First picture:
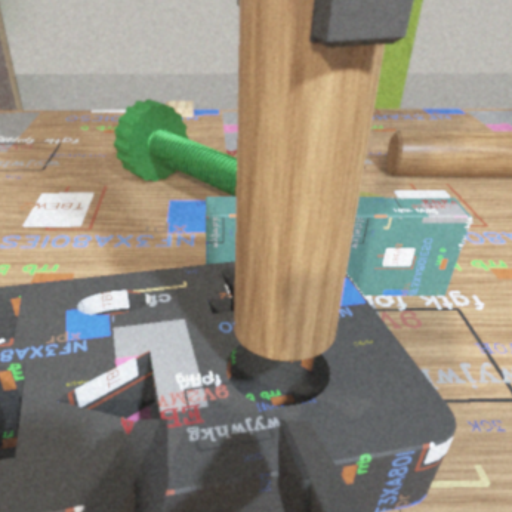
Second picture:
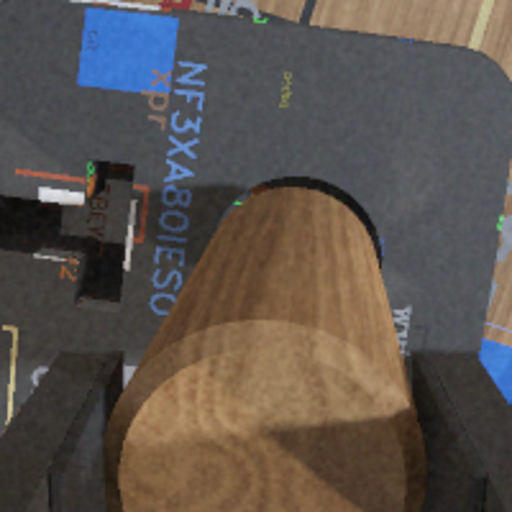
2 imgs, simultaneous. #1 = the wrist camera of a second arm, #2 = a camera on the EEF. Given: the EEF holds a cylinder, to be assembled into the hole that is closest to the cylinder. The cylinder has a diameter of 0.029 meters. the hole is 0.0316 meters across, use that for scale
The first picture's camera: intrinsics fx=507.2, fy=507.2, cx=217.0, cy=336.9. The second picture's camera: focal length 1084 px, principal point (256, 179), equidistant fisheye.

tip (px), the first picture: (283, 333)
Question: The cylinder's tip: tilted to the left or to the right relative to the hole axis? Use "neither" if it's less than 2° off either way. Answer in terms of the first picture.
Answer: neither
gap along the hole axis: 13 mm
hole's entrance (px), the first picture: (277, 368)
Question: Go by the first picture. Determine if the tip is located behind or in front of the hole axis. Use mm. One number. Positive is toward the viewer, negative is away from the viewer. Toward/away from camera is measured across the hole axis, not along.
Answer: -1
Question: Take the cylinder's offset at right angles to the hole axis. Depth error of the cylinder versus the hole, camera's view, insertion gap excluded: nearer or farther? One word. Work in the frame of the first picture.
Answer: farther
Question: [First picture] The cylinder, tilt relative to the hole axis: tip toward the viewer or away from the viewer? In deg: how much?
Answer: 1.2° toward
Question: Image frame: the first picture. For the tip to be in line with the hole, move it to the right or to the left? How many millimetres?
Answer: 1 mm left
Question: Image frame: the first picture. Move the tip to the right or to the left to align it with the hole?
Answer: left
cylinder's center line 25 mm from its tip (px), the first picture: (290, 257)
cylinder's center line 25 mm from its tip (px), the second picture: (287, 303)
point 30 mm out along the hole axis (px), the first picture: (286, 285)
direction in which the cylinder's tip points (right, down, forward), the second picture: [0.06, -0.12, 0.99]
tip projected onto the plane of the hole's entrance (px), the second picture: (292, 256)
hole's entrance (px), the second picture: (295, 262)
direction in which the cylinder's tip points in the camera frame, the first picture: [0.01, 0.79, 0.61]
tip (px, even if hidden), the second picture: (291, 269)
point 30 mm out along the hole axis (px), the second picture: (295, 299)
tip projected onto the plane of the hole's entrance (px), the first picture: (280, 365)
